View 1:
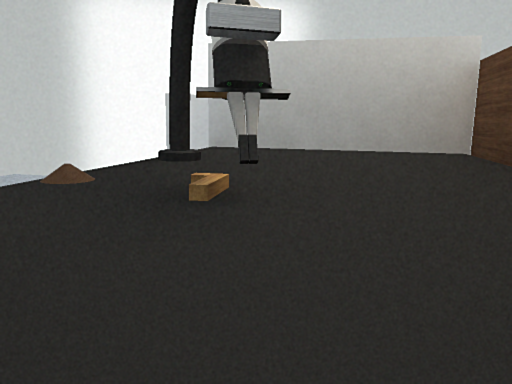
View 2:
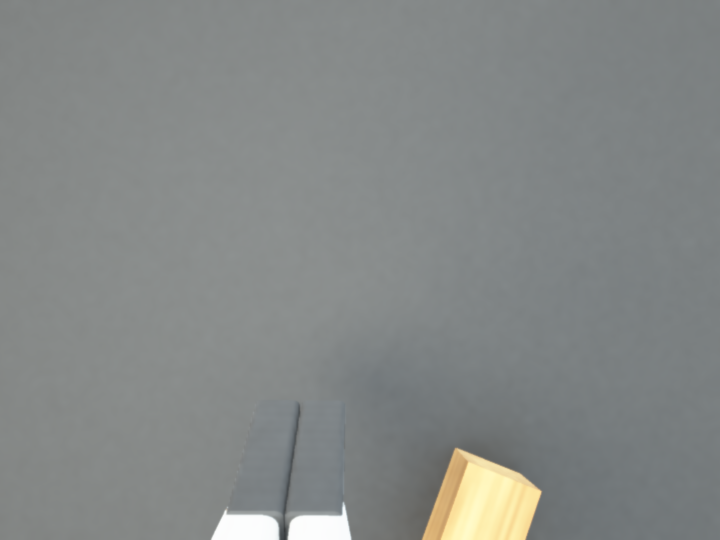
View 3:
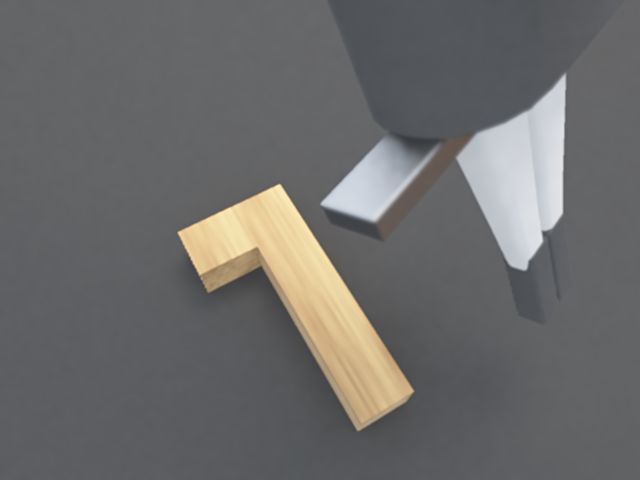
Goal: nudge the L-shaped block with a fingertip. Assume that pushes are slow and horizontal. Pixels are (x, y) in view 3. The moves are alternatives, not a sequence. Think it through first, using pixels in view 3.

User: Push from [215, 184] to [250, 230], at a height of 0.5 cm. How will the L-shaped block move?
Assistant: Center of mass: [296, 289]
The line of the push goes through the center of mass.
That leaves almost no lever to turn it.
Answer: It slides along with almost no turn.

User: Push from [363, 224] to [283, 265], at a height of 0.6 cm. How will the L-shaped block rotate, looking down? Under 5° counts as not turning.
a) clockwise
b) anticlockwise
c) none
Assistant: Center of mass: [296, 289]
Looking along the push, its line passes 1.2 cm right of the center of mass.
Pushing on the right turns it counterclockwise.
Answer: b

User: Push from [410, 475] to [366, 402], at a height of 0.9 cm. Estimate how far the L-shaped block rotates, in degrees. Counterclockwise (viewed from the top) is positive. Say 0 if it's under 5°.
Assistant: Center of mass: [296, 289]
Looking along the push, its line passes 0.1 cm right of the center of mass.
That leaves almost no lever to turn it.
Answer: 0
